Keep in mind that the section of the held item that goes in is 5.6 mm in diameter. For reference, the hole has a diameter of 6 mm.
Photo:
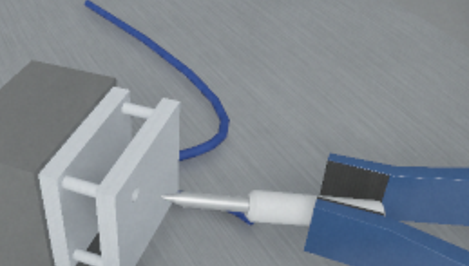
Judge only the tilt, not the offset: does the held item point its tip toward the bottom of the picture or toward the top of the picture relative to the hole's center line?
Down
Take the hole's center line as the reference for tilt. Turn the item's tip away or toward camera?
away
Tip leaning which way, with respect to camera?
Toward the camera.
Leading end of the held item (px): (161, 196)
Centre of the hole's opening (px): (135, 195)
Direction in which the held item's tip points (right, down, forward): [-0.99, -0.11, -0.11]
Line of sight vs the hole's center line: 71 degrees
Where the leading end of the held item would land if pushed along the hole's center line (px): (135, 189)
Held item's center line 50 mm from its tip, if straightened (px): (297, 234)
